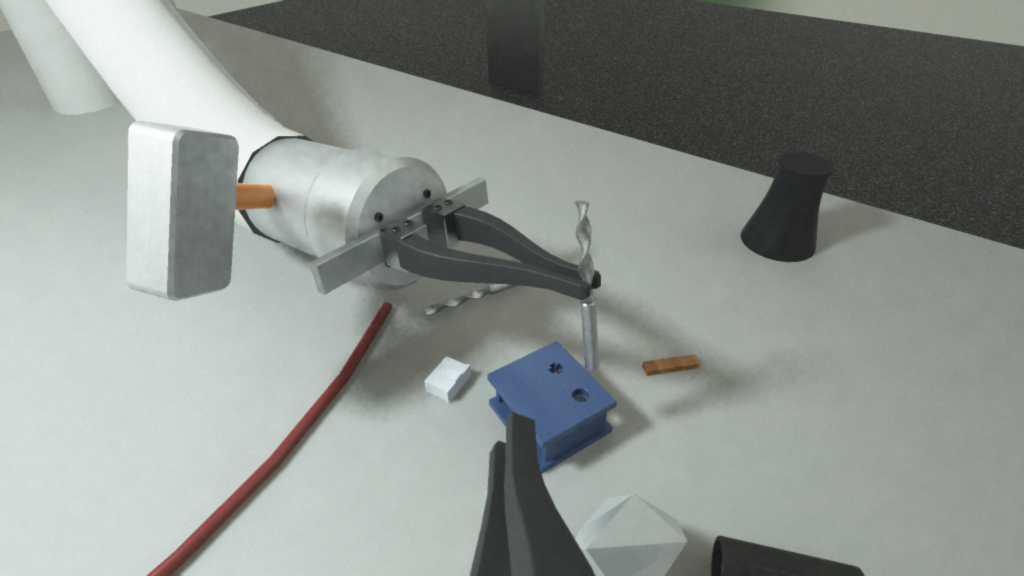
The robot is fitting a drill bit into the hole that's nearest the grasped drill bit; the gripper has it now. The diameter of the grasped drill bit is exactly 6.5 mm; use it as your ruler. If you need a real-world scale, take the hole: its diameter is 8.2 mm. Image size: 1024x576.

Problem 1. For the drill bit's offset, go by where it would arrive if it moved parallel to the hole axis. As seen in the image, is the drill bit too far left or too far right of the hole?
Too far right
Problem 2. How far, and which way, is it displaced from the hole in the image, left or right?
3.8 mm right
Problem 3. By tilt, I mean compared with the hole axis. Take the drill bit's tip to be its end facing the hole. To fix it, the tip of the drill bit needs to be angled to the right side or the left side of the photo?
It needs to be angled to the left side.
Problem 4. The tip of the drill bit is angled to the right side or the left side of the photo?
It is angled to the right side.
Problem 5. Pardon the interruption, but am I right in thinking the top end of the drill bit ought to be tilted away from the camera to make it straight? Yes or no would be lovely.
No
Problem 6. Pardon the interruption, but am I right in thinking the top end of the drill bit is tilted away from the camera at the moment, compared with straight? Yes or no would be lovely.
Yes
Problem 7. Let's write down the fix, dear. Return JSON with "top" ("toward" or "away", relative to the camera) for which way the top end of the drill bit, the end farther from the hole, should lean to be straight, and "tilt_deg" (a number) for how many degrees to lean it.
{"top": "toward", "tilt_deg": 6.1}
